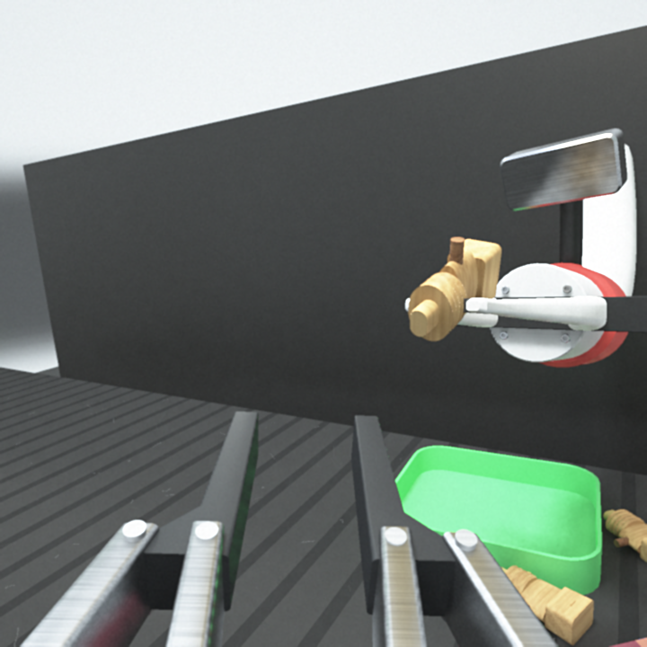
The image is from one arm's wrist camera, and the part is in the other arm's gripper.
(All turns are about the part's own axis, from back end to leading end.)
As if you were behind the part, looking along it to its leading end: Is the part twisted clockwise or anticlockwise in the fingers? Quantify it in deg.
Anticlockwise, 14.7°

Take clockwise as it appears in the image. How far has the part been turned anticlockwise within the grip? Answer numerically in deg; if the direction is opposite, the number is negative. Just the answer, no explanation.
-14.7

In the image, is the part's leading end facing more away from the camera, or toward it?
Toward

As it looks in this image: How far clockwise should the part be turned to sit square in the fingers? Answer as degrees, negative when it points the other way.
-14.7

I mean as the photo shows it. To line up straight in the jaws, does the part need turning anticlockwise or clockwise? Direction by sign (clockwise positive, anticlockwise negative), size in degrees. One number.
-14.7
